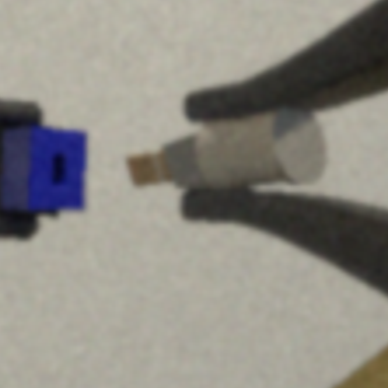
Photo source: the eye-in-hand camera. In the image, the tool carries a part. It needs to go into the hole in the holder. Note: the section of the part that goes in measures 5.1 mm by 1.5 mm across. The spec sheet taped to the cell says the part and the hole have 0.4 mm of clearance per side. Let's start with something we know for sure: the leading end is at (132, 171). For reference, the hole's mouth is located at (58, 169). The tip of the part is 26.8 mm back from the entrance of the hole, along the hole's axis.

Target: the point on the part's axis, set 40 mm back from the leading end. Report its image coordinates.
(269, 148)
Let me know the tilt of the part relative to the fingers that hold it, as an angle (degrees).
5.7 degrees
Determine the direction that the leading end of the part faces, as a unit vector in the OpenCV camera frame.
[-0.40, 0.04, 0.91]
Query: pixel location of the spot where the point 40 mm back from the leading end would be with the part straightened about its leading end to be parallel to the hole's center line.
(267, 167)
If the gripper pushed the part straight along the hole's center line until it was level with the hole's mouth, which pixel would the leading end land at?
(69, 173)
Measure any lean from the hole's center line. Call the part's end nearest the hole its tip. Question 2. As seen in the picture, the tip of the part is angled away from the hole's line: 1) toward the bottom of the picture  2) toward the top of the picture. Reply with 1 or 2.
1
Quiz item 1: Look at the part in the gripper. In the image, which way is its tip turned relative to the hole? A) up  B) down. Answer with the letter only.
B
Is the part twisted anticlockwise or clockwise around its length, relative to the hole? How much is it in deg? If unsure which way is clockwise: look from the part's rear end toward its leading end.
Hard to tell from this view: somewhere between 16.0 degrees anticlockwise and 47.0 degrees anticlockwise. A closer look or another angle would help.
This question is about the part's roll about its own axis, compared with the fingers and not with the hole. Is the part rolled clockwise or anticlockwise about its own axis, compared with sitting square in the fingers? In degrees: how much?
Unclear from this view: probably between 17.0 degrees anticlockwise and 48.0 degrees anticlockwise. A closer look or another angle would help.
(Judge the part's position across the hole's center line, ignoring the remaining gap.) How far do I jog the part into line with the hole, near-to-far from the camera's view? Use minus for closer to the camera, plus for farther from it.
-2.0 mm
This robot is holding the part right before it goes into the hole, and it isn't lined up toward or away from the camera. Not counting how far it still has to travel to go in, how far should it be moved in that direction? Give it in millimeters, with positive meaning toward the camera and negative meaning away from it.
+2.0 mm
